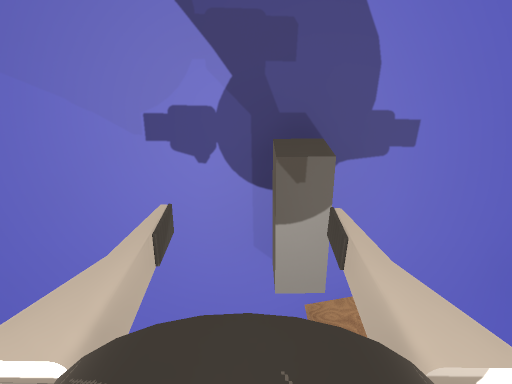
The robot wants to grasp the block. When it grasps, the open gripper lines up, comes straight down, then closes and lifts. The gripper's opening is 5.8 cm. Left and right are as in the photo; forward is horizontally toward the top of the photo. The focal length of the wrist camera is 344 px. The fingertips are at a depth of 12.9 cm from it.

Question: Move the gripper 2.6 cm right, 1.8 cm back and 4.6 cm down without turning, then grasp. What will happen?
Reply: It's held firmly, and lifts cleanly.

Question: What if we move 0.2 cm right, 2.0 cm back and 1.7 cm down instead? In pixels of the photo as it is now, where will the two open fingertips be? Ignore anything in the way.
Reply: [191, 239] and [322, 242]

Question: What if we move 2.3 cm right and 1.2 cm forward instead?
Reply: [234, 188] and [395, 191]

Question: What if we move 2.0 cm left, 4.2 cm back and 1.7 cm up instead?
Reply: [120, 338] and [275, 340]
